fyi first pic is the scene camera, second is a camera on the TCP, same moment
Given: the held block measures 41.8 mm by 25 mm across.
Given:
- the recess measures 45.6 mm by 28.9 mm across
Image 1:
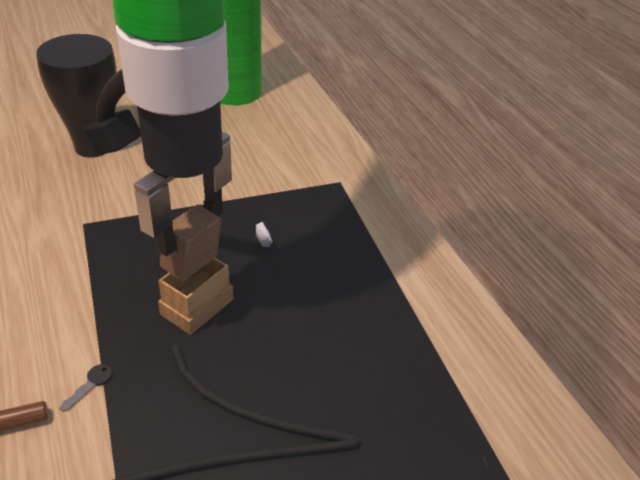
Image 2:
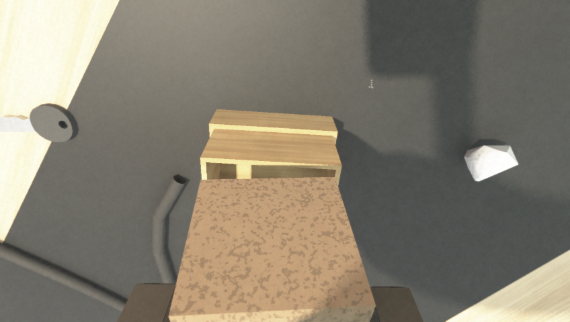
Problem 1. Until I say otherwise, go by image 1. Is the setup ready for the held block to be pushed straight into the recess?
Not yet. Tilt the held block's rear end 7.2° to the left, pivoting on its leading end. Roll it 2.4° clockwise, as seen from its rear end. Shift the held block 0.33 cm to the right and 0.35 cm nearer to the camera. Then push it straight in.
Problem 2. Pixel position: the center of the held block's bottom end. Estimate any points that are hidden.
(188, 261)
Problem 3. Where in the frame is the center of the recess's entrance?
(194, 272)
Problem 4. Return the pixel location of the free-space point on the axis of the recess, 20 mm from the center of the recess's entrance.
(192, 255)
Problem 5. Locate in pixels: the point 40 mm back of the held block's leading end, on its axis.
(191, 226)
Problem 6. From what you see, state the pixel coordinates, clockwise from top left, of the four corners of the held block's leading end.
(161, 267), (194, 243), (215, 256), (182, 281)
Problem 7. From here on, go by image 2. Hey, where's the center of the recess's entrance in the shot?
(269, 199)
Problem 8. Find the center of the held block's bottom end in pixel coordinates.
(268, 205)
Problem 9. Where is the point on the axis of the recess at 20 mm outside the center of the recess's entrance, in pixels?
(267, 237)
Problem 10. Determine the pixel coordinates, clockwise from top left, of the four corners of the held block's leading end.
(204, 180), (331, 177), (323, 226), (212, 230)
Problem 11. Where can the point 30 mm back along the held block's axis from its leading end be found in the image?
(272, 286)
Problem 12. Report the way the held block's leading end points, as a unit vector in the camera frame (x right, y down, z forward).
[-0.07, -0.59, 0.81]
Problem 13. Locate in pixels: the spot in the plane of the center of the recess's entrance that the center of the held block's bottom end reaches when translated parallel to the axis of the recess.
(269, 188)
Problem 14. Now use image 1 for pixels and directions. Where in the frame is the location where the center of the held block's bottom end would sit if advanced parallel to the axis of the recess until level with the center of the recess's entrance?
(189, 270)
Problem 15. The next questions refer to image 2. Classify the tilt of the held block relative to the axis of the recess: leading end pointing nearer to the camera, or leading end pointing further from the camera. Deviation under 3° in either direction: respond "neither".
Nearer
